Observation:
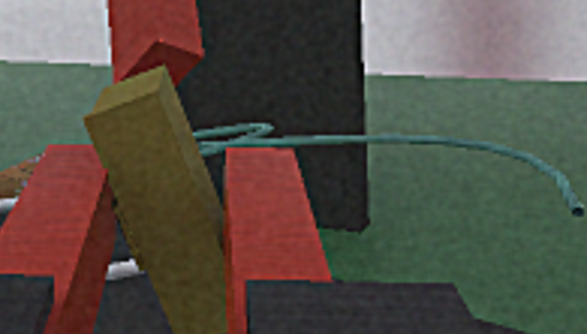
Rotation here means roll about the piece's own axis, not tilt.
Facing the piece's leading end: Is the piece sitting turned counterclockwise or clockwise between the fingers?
Clockwise
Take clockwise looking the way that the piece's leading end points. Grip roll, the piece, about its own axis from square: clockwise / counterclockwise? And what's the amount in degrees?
22 degrees counterclockwise
